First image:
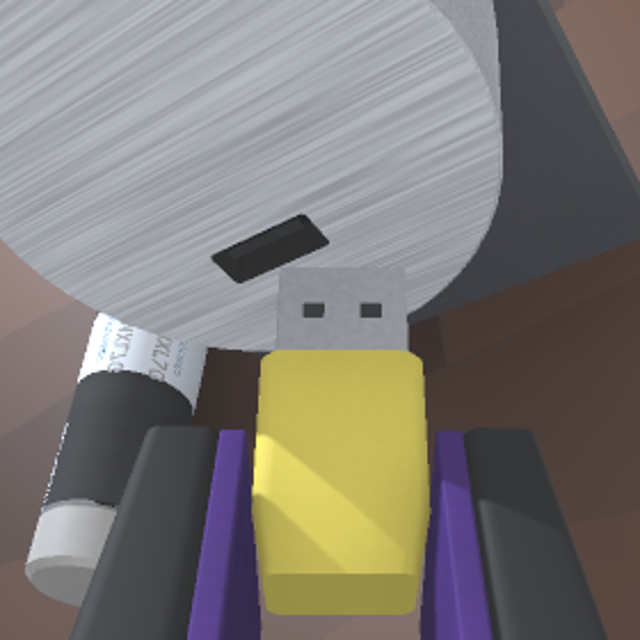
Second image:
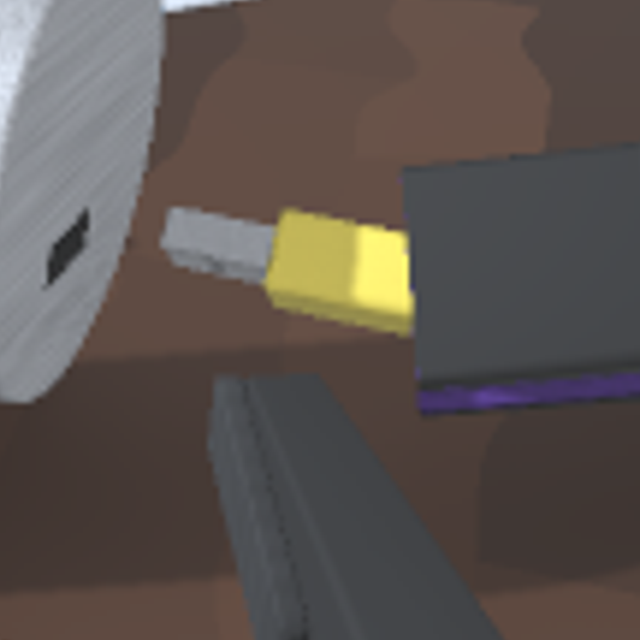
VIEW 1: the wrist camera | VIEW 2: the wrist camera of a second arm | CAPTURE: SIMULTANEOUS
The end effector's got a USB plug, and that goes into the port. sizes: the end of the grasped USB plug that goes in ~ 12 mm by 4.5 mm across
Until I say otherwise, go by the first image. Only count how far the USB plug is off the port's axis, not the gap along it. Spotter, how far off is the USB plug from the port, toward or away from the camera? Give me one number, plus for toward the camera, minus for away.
+6 mm

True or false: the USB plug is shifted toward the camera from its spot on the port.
True

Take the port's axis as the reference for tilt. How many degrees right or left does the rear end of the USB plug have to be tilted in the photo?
3° left.

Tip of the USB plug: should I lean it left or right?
Right.

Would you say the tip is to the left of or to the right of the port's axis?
Right

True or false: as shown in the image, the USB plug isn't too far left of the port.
True

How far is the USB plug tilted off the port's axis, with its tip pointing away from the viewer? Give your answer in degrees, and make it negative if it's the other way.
2

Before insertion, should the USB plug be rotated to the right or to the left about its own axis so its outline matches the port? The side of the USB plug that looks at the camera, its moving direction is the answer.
Left

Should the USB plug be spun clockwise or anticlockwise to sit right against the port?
anticlockwise

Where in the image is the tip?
[342, 282]

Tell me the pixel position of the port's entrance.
[269, 250]

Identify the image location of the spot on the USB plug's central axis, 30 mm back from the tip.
[341, 555]

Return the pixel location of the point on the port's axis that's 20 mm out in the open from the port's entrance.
[250, 404]

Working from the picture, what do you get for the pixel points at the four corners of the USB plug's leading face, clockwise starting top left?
[279, 264], [405, 266], [402, 298], [281, 297]

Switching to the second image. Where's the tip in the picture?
[171, 235]

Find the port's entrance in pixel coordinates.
[68, 247]

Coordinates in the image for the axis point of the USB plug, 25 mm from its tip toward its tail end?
[392, 283]

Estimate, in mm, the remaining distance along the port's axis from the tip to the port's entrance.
9 mm

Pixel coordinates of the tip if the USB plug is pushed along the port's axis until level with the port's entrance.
[97, 218]

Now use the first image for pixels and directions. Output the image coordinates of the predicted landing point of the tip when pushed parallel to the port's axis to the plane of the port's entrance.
[346, 217]
